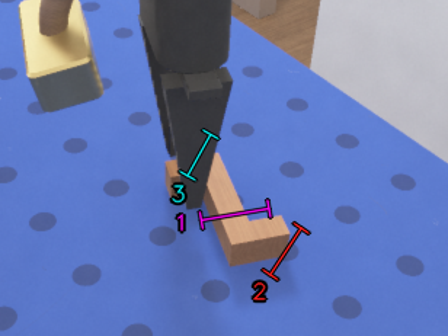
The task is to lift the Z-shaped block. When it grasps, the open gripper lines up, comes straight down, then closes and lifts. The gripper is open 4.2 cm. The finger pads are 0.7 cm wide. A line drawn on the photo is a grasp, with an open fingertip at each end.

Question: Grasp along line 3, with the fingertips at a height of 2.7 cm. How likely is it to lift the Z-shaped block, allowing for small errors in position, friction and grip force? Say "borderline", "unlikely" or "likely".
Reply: unlikely
